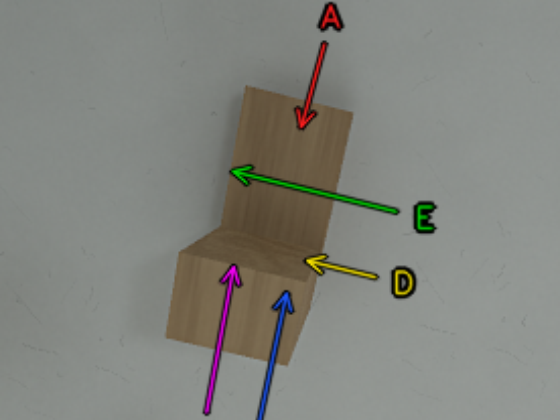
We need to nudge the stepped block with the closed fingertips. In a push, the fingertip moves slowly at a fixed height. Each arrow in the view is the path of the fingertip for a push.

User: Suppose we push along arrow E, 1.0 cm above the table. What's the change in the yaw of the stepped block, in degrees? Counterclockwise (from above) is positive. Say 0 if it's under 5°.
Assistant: 54
